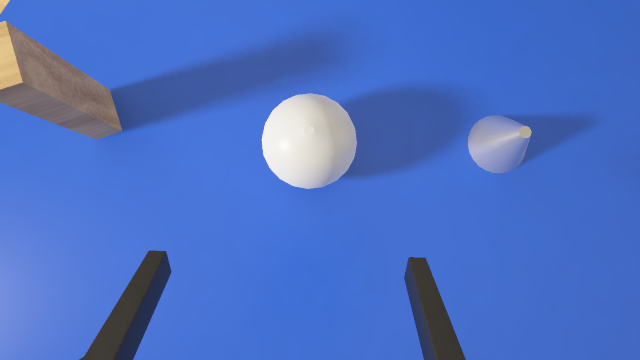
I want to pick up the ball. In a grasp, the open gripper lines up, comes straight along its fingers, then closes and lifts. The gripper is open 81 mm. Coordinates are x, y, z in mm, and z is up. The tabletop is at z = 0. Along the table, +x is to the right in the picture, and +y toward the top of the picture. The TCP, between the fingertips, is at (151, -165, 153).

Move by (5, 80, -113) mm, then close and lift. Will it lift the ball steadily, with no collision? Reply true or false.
true
